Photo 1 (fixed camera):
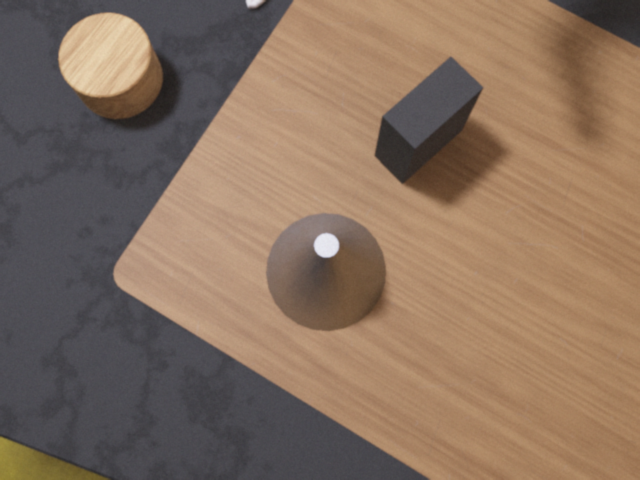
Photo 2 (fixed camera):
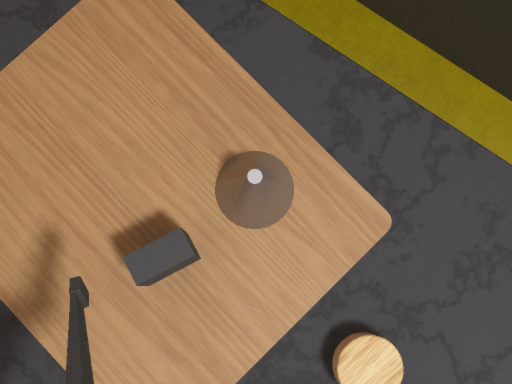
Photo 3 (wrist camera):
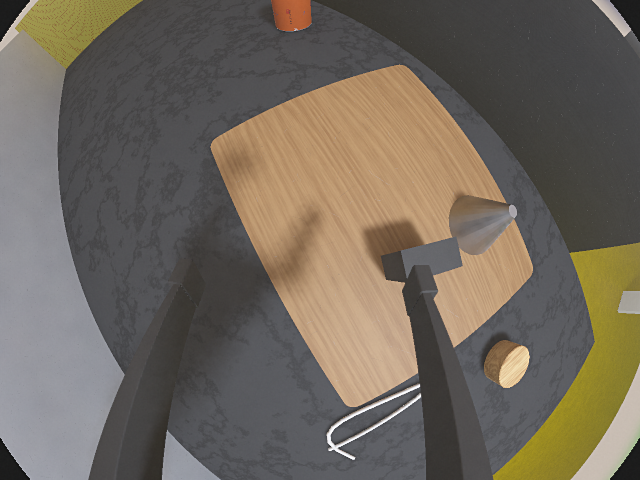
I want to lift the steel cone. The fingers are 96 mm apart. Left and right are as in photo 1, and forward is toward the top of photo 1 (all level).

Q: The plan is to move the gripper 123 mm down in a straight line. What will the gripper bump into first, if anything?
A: Nothing
